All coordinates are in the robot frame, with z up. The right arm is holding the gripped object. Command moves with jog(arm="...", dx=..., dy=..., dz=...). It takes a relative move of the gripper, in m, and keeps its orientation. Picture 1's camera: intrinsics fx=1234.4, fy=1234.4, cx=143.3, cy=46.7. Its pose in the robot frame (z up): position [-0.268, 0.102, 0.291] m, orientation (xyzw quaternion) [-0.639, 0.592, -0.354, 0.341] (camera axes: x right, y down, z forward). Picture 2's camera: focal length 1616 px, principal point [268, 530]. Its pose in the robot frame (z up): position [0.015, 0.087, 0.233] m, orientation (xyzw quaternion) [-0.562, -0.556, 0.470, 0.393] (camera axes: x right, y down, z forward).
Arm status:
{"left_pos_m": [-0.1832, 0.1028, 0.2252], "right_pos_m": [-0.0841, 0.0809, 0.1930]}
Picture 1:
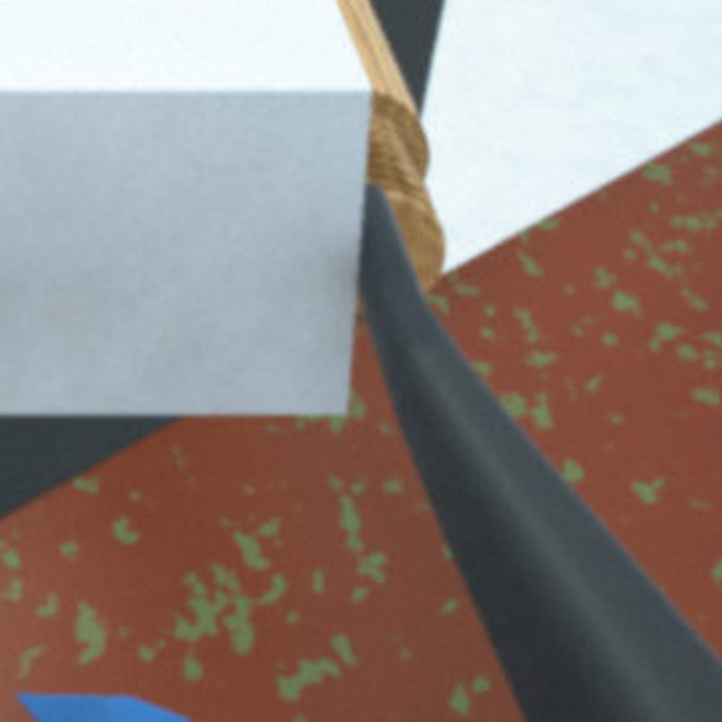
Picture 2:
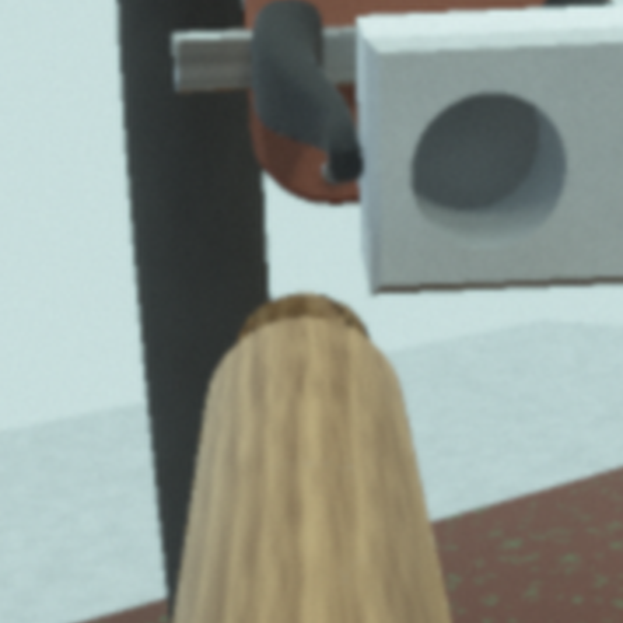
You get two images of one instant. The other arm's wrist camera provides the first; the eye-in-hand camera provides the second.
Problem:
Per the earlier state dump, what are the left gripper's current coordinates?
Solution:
[-0.1832, 0.1028, 0.2252]
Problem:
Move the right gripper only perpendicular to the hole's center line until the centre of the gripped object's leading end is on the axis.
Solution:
jog(arm="right", dx=0.0018, dy=0.0226, dz=0.0170)
